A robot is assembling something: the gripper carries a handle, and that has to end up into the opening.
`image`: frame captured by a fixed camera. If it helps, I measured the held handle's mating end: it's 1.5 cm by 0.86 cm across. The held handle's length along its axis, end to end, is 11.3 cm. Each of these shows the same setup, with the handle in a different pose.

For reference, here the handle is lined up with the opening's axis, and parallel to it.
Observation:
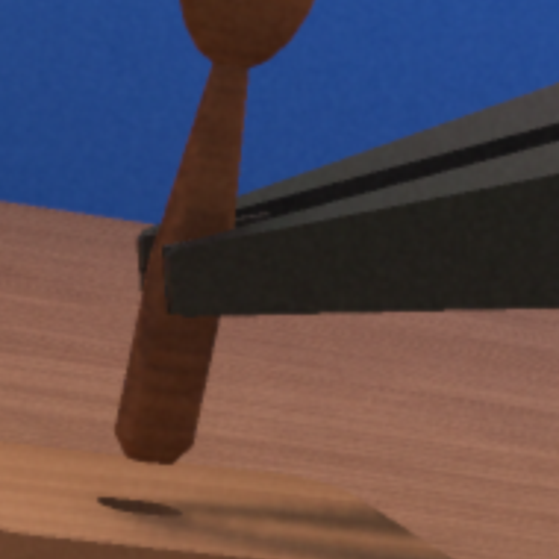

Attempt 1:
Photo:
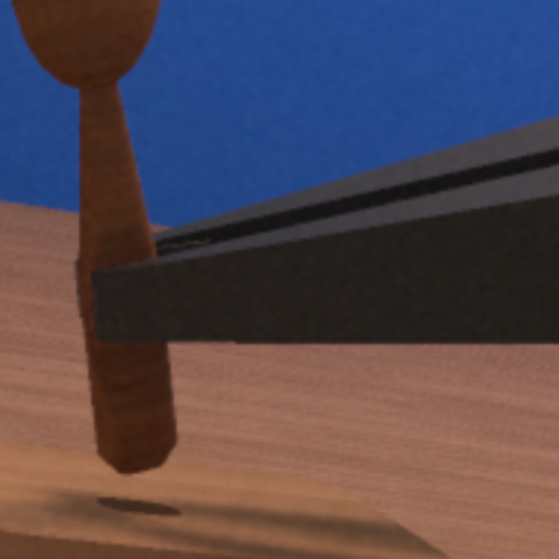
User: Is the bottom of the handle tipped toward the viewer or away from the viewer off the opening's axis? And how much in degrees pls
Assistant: away, 13°

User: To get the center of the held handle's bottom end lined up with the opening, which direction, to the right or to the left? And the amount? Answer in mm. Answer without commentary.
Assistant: right, 1.4 mm

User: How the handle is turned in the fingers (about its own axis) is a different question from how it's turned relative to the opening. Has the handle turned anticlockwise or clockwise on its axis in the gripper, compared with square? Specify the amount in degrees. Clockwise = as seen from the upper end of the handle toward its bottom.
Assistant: anticlockwise, 9°

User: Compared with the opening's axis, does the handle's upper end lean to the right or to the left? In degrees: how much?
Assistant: left, 16°
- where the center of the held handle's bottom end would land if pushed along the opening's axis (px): [132, 503]
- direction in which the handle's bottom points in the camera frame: [0.15, 0.92, 0.37]

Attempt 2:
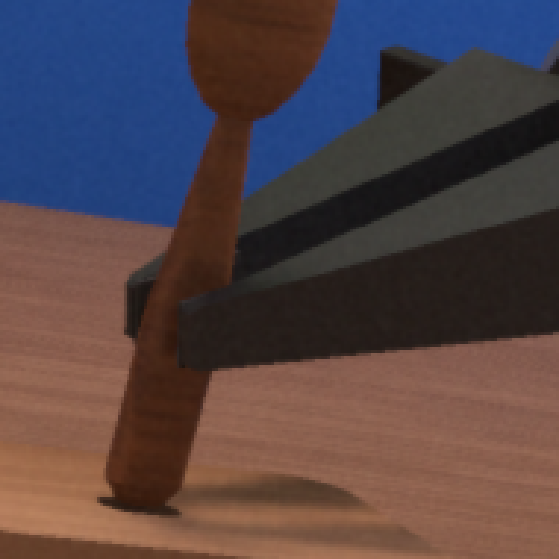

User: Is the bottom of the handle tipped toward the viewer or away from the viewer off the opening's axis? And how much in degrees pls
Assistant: away, 3°

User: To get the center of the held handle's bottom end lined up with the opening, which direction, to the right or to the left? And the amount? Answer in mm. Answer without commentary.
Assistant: right, 0.5 mm

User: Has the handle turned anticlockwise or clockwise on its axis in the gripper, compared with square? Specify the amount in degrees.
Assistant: clockwise, 19°

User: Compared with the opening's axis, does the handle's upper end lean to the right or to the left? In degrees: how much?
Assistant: right, 2°
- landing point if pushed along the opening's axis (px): [137, 503]
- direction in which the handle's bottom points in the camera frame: [-0.20, 0.94, 0.27]

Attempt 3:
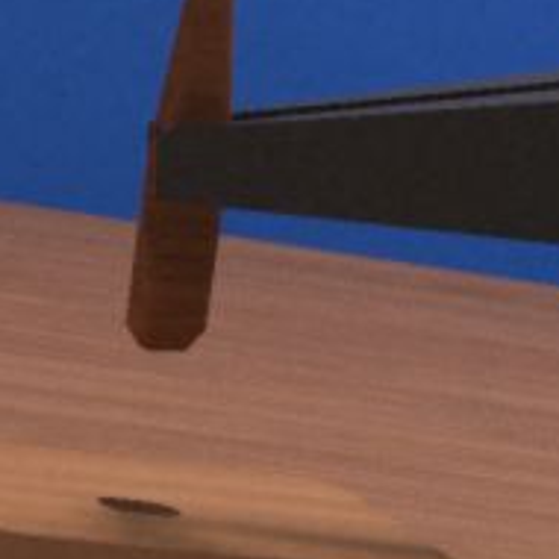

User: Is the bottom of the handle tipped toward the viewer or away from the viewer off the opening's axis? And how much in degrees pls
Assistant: away, 6°

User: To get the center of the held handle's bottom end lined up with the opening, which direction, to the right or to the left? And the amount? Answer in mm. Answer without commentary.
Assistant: right, 1.6 mm

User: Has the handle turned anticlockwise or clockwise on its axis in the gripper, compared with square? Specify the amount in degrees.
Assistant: anticlockwise, 19°

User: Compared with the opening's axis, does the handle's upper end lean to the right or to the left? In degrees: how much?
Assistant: left, 4°
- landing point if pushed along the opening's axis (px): [129, 509]
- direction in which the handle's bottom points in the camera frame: [-0.09, 0.95, 0.30]

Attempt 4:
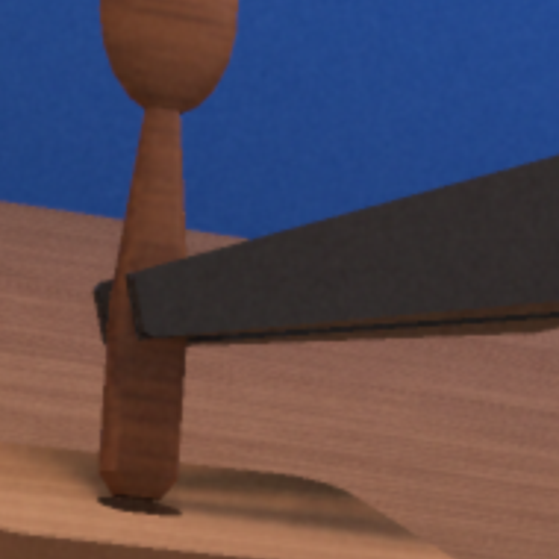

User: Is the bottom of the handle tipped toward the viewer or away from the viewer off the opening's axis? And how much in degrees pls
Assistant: toward, 20°

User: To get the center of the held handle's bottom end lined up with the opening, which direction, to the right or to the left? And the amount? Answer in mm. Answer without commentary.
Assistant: right, 0.9 mm

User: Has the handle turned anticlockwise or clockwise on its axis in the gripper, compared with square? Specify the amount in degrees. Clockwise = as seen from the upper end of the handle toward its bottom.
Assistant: clockwise, 5°

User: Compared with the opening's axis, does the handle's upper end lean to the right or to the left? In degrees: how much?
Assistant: left, 8°
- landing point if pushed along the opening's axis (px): [135, 503]
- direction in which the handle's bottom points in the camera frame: [-0.09, 0.98, -0.15]

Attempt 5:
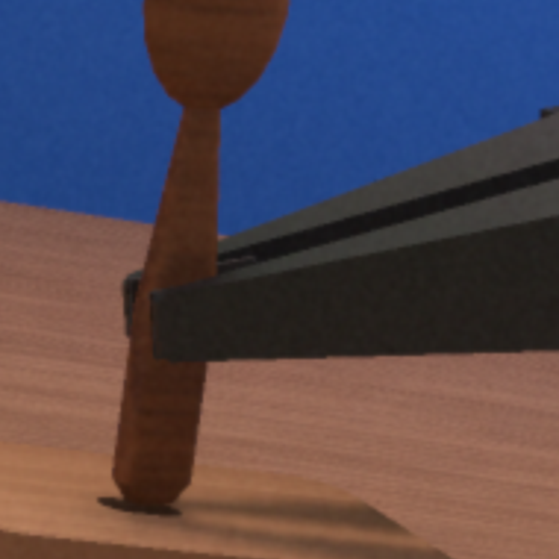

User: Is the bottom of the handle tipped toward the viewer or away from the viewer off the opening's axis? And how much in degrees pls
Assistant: away, 3°

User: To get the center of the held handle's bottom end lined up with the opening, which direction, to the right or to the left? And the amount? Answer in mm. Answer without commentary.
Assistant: left, 1.3 mm

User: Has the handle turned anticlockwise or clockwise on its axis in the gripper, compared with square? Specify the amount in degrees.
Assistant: 0°

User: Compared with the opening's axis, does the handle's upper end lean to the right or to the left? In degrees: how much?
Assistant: left, 4°
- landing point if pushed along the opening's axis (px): [147, 506]
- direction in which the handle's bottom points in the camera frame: [-0.10, 0.96, 0.25]

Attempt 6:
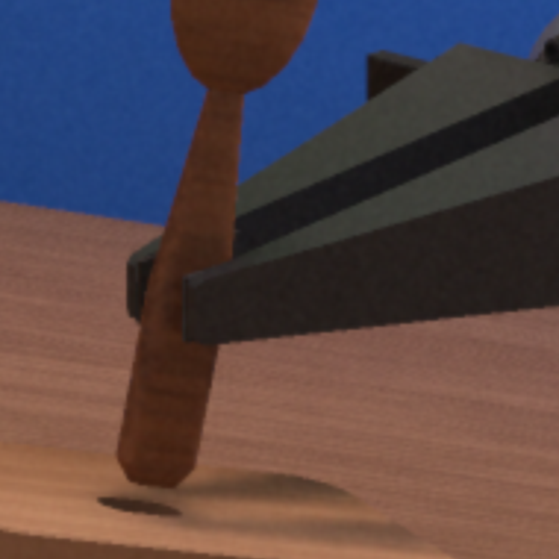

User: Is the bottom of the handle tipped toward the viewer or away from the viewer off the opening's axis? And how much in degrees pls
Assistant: toward, 1°

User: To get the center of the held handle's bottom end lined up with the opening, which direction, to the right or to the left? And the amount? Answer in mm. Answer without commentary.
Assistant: left, 1.3 mm

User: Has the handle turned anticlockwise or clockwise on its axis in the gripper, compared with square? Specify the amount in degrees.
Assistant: clockwise, 24°

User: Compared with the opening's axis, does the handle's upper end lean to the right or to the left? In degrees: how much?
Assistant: left, 1°
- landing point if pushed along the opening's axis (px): [147, 504]
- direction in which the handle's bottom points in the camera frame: [-0.16, 0.97, 0.19]

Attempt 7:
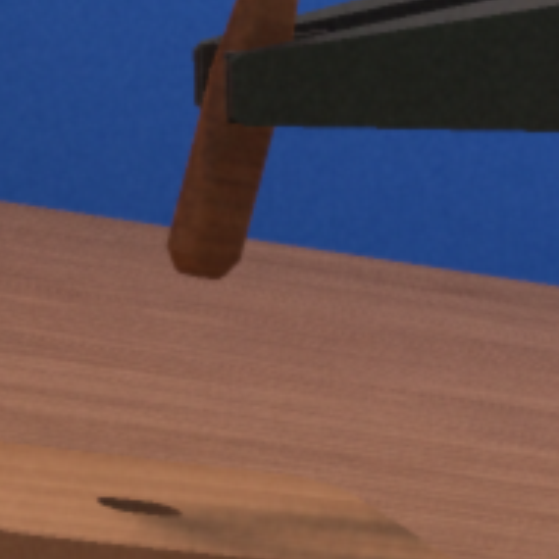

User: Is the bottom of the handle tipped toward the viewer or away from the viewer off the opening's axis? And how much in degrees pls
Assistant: toward, 1°

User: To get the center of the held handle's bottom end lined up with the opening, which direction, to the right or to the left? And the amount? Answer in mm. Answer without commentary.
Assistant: left, 1.8 mm

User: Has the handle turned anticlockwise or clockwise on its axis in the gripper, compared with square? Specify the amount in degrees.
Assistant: anticlockwise, 18°

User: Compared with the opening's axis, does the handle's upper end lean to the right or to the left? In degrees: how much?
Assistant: right, 3°
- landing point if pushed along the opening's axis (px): [149, 510]
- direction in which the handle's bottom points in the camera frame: [-0.22, 0.96, 0.19]
